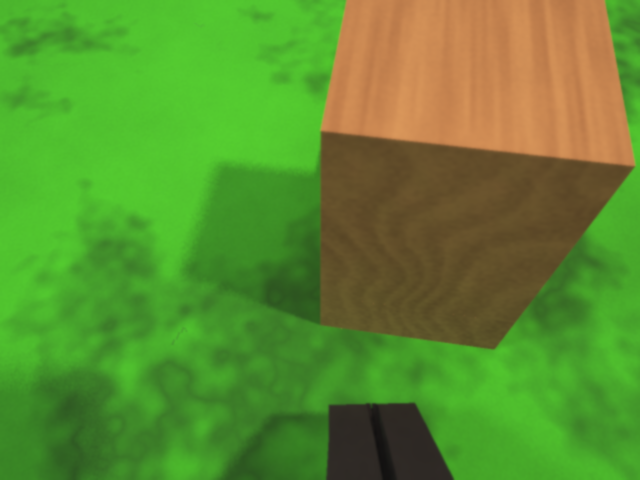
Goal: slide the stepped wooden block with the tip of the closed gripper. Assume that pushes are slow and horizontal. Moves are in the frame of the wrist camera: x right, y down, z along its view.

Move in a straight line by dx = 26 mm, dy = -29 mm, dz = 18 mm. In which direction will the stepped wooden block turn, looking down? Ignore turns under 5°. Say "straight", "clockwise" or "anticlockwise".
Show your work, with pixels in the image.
The push goes from [370, 412] to [480, 254].
In the image, it goes mostly up.
The center of mass is at [431, 157]. Projected to the push's height, it's at [428, 171].
The push's line passes right of the center of mass.
Pushing up, right of the center of mass, turns it counterclockwise.
Answer: anticlockwise
